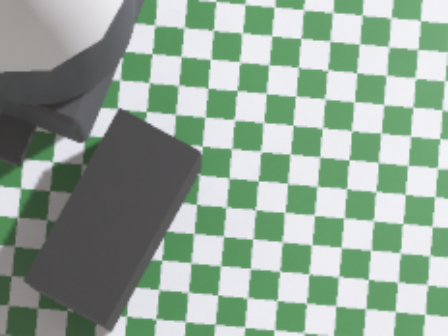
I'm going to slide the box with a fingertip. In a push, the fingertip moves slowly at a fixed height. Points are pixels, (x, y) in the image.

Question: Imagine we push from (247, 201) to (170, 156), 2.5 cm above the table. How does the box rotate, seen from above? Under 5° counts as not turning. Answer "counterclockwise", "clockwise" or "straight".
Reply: counterclockwise
